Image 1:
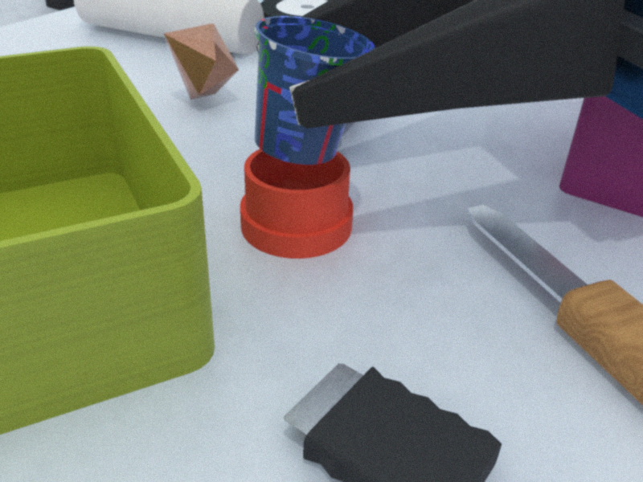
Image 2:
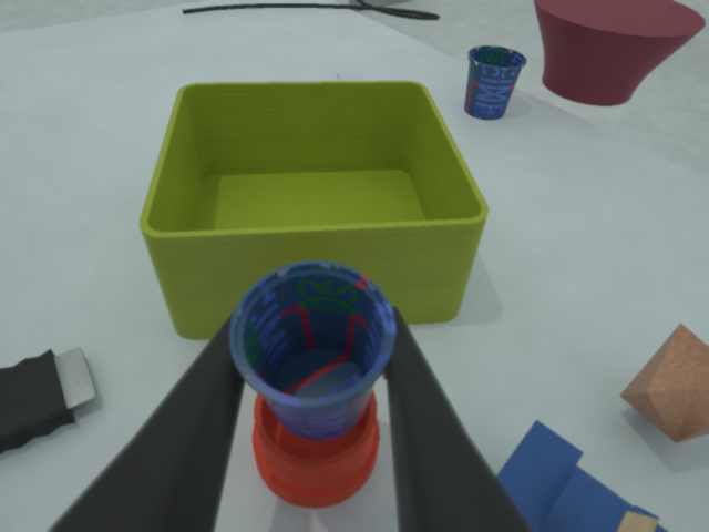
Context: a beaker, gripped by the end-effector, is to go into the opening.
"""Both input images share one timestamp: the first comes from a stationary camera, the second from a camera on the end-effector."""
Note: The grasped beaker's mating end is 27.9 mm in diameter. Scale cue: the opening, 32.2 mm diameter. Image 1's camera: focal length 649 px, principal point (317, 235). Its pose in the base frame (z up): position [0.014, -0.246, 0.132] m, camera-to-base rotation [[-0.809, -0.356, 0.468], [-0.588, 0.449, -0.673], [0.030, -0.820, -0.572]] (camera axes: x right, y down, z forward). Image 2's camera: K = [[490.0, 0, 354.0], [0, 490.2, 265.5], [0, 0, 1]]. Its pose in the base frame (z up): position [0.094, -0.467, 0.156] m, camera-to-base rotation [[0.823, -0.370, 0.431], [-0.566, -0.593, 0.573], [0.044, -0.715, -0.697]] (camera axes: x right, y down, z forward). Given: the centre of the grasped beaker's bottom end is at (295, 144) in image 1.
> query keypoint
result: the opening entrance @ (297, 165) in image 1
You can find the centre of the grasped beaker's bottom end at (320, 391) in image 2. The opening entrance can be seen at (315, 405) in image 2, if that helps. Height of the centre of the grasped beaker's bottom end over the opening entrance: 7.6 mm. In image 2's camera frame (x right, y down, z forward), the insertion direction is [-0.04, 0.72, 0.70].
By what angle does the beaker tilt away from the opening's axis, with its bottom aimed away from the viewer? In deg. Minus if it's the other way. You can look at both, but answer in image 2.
9

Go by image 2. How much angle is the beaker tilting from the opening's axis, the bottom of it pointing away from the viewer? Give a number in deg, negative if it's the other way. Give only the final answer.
9

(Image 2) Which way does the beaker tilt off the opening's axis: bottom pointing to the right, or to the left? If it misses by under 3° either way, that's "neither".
neither

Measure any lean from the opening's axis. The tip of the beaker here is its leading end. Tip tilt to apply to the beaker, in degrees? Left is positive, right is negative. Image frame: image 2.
+2°
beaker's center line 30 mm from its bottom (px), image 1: (311, 58)
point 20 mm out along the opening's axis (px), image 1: (298, 111)
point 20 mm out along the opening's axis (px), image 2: (315, 367)
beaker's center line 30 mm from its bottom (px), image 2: (314, 341)
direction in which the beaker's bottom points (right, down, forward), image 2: [-0.01, 0.60, 0.80]
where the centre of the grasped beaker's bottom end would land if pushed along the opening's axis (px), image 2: (320, 405)
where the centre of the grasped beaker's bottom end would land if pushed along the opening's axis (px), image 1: (295, 164)
